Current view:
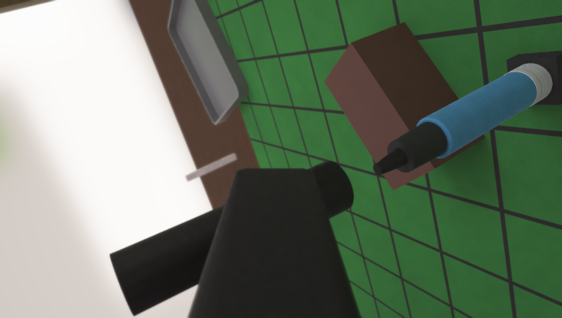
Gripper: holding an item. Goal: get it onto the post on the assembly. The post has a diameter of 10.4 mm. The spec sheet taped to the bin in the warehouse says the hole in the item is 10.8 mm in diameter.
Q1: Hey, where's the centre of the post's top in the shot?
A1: (377, 169)
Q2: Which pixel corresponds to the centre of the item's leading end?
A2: (337, 184)
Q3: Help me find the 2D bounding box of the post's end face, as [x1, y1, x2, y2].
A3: [372, 164, 381, 175]
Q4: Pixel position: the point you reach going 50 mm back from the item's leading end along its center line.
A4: (139, 276)
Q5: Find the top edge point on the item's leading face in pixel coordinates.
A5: (325, 161)
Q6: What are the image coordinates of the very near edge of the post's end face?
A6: (380, 168)
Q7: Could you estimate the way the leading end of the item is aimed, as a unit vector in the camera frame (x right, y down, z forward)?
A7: [0.85, -0.35, 0.39]
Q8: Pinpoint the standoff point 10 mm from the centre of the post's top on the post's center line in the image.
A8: (347, 186)
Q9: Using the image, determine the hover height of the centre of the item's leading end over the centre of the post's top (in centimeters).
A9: 1.20 cm
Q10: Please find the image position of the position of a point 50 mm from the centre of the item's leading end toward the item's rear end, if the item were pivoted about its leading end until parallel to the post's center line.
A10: (145, 291)
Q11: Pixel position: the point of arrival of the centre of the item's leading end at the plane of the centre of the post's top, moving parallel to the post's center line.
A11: (373, 164)
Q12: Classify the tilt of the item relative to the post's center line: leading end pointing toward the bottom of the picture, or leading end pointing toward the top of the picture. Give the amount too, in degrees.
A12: down, 4°
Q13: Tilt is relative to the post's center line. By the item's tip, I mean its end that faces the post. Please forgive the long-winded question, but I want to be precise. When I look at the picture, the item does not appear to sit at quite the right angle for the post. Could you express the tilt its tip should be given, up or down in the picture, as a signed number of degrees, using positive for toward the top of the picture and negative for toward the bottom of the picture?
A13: +4°
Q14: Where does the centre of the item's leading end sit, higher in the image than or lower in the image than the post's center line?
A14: higher
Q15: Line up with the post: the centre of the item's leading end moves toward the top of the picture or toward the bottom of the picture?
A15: down
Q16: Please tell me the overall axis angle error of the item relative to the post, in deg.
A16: 4°
